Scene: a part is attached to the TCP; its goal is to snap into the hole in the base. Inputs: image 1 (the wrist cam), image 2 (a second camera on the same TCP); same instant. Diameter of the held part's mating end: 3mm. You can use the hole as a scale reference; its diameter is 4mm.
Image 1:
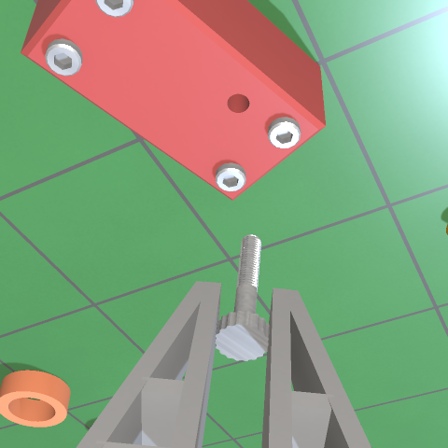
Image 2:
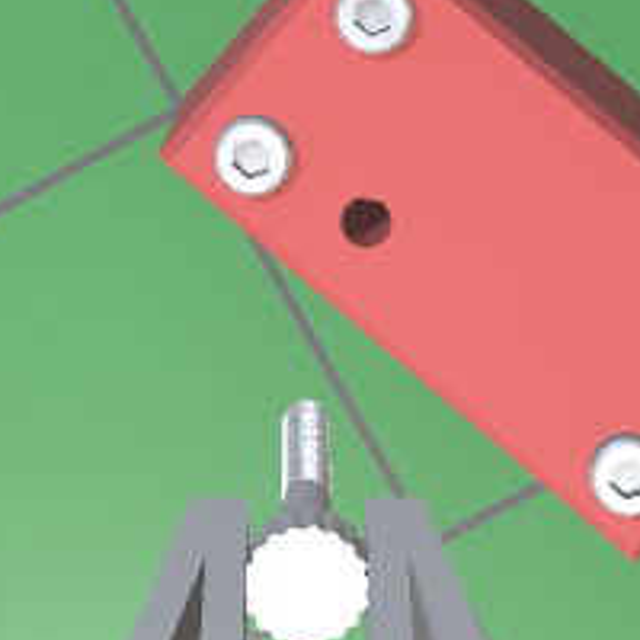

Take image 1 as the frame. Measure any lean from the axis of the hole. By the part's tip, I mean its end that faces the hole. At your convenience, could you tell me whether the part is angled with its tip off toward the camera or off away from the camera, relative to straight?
Away

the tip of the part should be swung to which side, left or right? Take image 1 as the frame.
left

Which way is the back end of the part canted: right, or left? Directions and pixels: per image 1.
It's canted left.

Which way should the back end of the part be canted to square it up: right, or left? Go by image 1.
It should be canted right.

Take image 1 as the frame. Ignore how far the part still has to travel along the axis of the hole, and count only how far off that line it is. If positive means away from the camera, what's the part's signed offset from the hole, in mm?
-1.9 mm

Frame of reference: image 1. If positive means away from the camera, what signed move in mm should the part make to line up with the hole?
+1.9 mm

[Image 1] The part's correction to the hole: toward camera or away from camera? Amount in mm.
Away from camera, 1.9 mm.

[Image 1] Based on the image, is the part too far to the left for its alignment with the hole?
No

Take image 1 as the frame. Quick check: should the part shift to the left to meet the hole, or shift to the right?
It should shift to the left.
